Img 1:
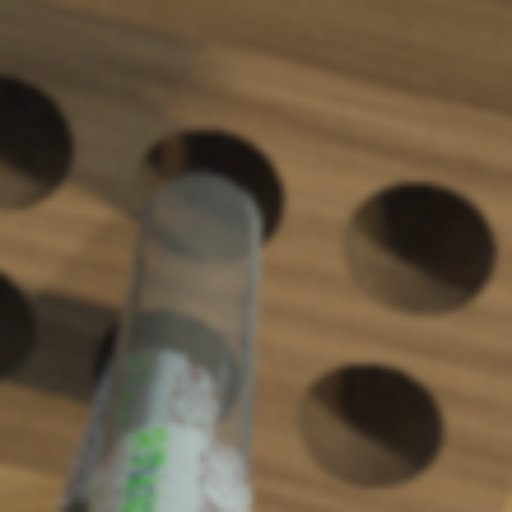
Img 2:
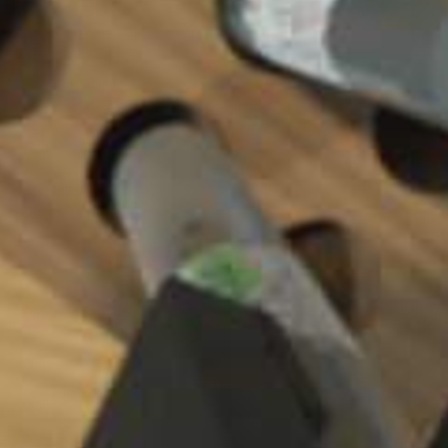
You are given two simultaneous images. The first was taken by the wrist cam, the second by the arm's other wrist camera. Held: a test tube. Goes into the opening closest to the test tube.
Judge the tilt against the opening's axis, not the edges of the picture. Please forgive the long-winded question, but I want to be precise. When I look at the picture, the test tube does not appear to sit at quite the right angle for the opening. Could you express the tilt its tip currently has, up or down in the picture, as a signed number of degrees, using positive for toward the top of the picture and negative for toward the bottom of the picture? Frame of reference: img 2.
+2°
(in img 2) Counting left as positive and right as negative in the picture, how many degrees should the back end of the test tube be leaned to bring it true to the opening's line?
-8°
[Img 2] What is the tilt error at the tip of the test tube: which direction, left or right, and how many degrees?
Right, 8°
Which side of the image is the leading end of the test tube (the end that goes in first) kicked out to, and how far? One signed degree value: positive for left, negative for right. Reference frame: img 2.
-8°
